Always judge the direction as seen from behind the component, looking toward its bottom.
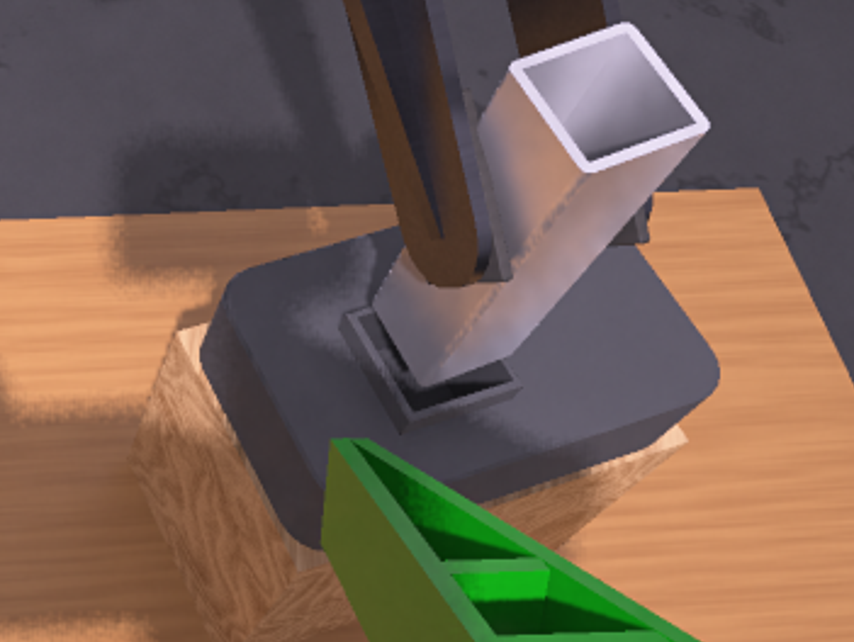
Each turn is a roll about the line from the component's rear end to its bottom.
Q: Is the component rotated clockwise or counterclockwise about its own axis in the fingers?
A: counterclockwise
